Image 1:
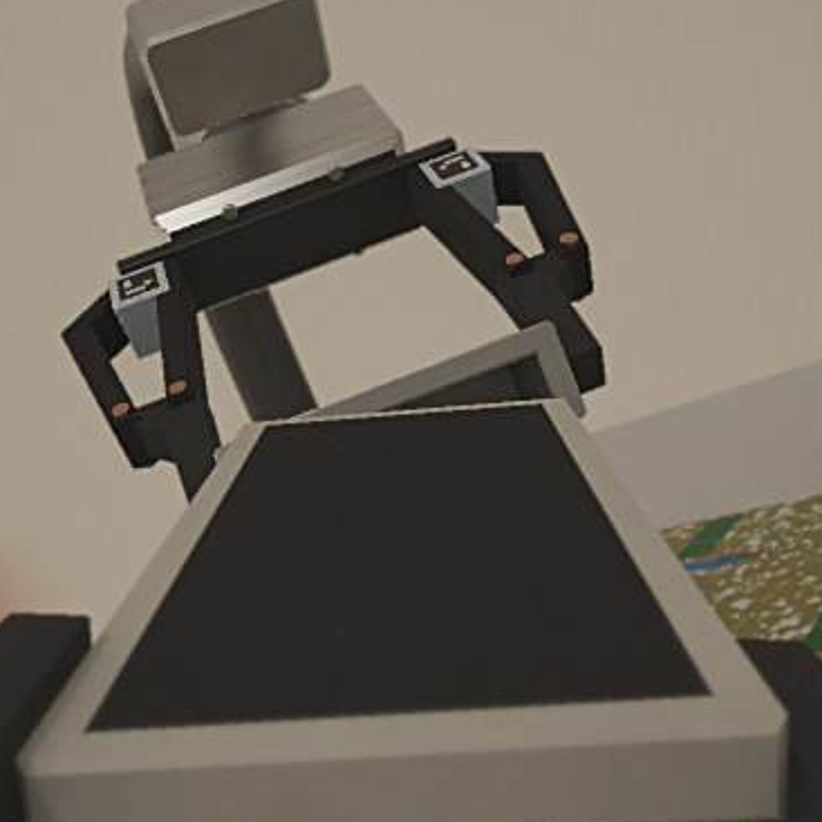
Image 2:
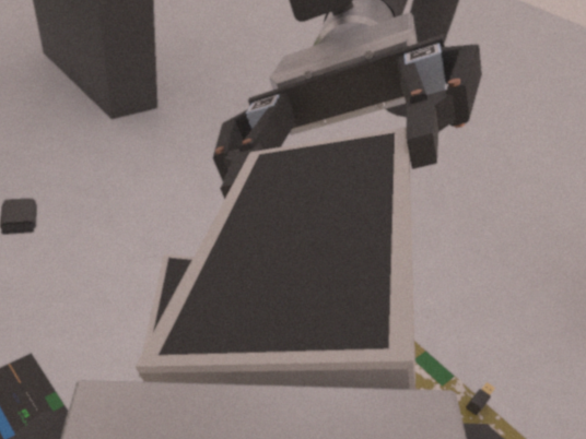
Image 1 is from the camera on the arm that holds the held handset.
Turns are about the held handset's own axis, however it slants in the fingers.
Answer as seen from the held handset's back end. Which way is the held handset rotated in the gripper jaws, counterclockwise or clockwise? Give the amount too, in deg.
Counterclockwise, 6°
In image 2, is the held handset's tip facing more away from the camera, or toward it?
Toward
